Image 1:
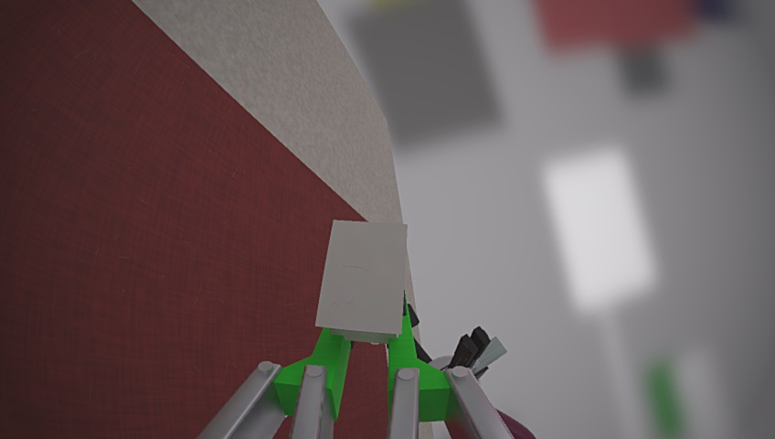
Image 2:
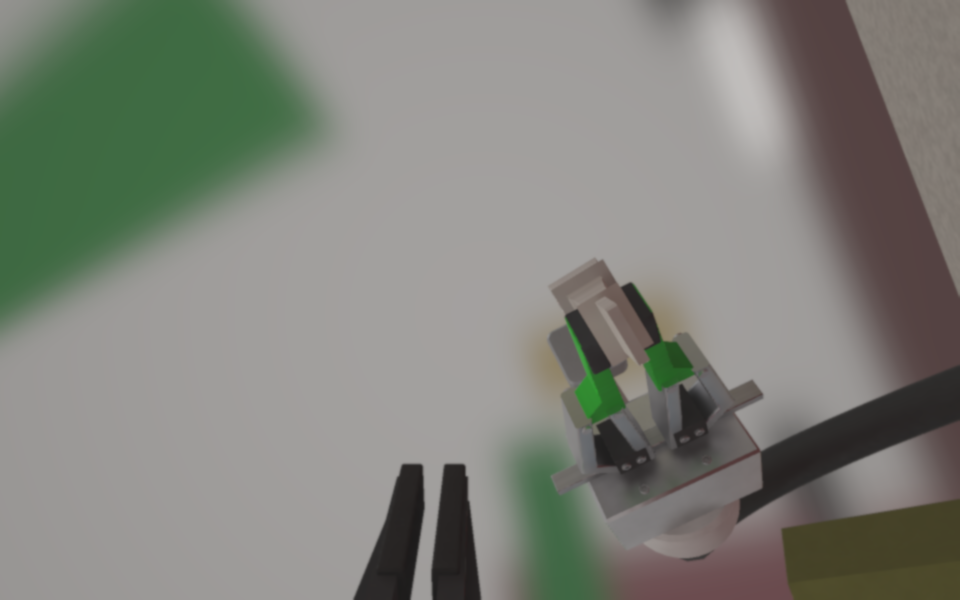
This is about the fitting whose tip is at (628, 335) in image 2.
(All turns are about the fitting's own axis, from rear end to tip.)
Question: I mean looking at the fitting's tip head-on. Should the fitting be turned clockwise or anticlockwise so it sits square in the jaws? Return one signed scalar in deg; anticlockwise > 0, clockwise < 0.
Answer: -4
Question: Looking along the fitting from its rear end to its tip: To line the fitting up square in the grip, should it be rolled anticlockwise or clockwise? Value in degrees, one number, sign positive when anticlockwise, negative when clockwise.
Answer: 4
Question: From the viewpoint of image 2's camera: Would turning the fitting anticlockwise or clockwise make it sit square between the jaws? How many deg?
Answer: 4° clockwise
